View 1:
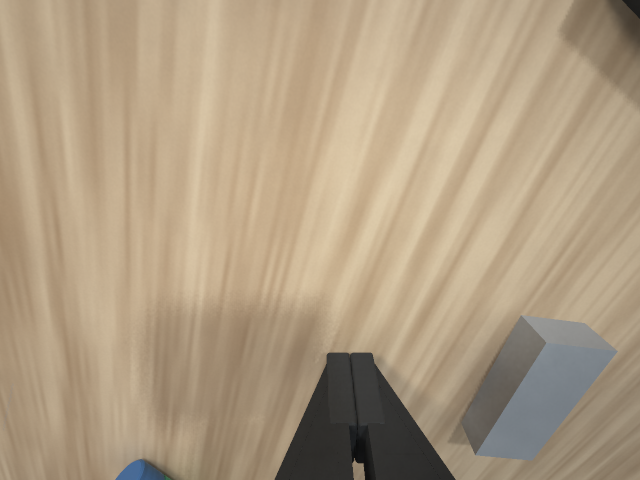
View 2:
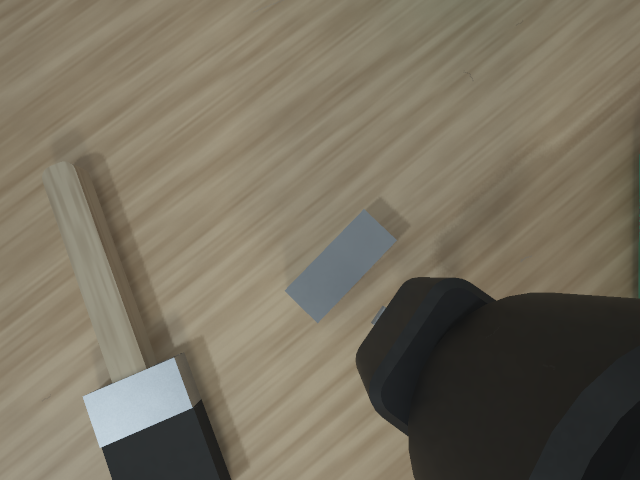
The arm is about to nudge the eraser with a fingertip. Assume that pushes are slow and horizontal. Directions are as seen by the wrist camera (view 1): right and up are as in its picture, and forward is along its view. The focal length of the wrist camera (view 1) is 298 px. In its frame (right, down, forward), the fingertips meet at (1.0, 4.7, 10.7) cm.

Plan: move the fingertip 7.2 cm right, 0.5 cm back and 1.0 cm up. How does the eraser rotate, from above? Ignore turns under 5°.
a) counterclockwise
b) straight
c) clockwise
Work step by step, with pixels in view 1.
The push goes from (348, 370) to (560, 348).
In view 1, it goes mostly right.
The center of mass is at (526, 392).
The push's line passes above the center of mass.
Pushing right, above the center of mass, turns it clockwise.
Answer: c

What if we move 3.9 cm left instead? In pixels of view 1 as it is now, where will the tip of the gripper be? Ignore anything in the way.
(239, 370)
